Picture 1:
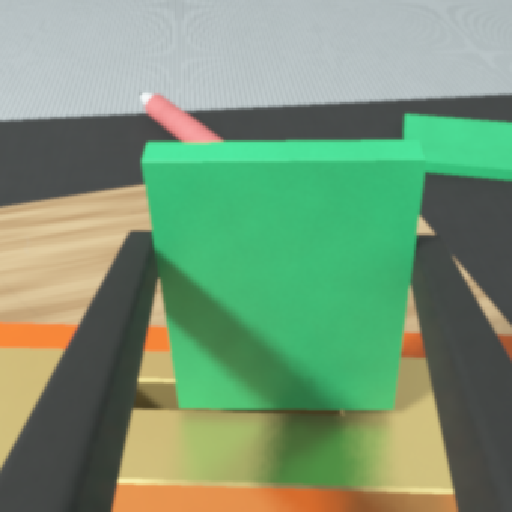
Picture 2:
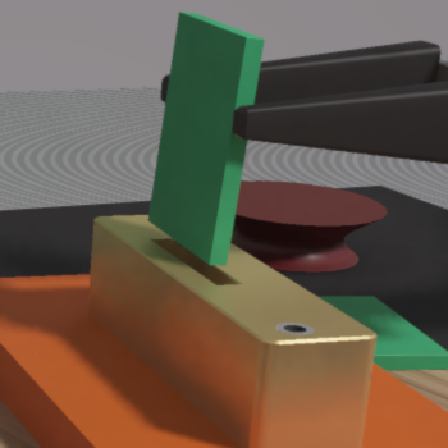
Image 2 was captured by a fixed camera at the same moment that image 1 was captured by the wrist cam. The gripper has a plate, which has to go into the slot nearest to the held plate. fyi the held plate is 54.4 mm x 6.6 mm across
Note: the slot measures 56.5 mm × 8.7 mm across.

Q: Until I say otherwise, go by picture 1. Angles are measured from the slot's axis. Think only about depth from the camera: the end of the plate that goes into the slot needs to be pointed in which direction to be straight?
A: Toward the camera

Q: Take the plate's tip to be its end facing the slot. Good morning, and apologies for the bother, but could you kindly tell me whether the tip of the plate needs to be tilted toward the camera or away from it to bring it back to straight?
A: Toward

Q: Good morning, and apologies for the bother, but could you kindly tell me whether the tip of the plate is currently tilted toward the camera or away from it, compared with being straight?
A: Away

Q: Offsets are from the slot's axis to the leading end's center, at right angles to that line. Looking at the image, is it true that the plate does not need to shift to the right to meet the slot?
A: Yes

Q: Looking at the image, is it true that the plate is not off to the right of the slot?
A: No

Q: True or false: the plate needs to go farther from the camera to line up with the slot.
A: True
